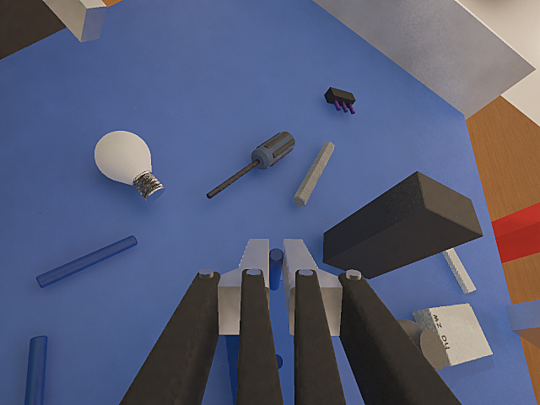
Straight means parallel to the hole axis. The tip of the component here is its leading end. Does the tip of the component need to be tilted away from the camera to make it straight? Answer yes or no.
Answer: no
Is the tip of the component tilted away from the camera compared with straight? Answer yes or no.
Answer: yes
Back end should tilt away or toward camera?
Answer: away
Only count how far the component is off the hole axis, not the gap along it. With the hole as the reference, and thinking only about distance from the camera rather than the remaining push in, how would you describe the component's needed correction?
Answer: Closer to the camera
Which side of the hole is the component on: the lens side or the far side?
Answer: the far side
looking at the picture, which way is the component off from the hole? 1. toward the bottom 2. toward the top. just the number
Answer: 2
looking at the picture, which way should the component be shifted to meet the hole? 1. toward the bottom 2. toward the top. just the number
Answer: 1
